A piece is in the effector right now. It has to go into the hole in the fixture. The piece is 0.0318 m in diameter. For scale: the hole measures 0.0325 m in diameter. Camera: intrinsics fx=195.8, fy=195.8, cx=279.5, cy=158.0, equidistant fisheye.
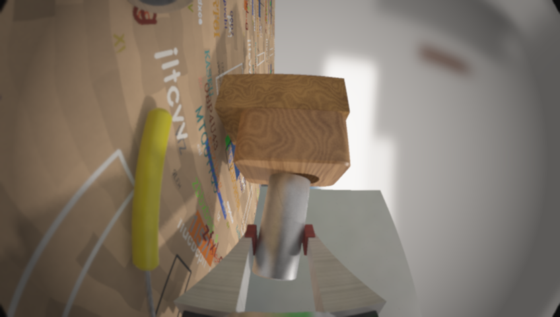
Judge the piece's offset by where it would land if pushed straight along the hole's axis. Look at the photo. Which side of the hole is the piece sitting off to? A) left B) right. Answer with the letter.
A
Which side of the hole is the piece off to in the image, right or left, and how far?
Left, 7 mm
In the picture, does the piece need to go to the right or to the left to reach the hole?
It needs to go to the right.
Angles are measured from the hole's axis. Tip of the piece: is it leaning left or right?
Right.
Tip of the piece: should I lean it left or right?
Left.
